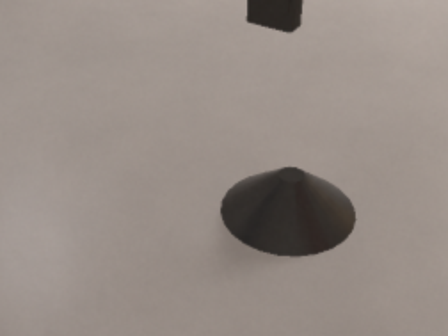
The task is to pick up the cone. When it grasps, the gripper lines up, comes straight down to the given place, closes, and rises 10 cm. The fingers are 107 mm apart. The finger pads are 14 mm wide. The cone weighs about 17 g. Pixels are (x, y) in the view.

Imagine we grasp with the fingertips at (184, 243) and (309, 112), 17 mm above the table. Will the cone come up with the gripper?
No
